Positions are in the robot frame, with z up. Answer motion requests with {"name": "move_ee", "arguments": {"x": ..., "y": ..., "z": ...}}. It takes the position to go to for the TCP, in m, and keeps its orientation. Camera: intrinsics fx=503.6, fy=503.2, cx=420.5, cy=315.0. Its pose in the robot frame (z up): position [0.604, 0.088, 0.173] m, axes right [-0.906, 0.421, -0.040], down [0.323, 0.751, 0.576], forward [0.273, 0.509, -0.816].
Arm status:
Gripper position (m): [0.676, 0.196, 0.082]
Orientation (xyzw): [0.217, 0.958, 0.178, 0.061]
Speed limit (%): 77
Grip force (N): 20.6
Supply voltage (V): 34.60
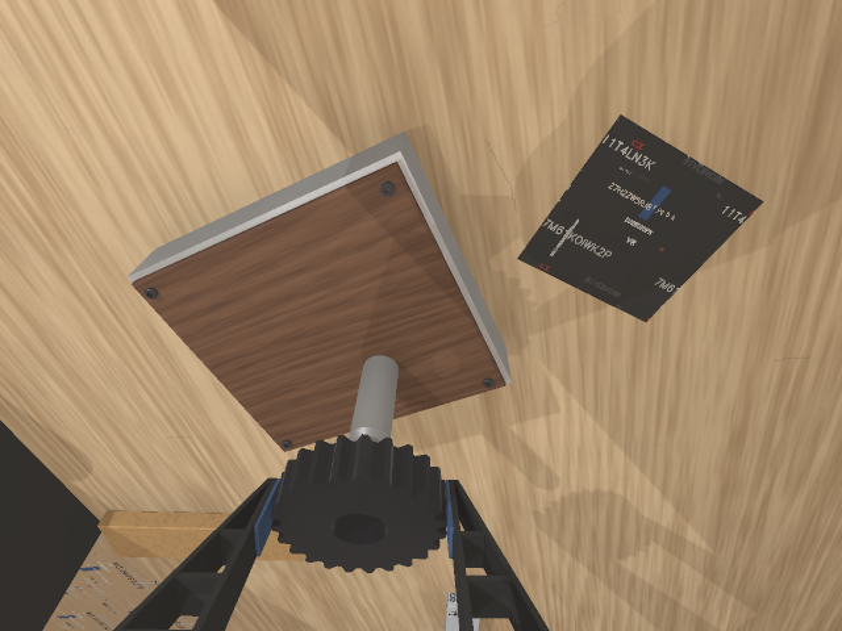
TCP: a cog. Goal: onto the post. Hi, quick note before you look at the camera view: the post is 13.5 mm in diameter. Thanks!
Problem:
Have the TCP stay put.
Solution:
{"name": "move_ee", "arguments": {"x": 0.676, "y": 0.196, "z": 0.082}}
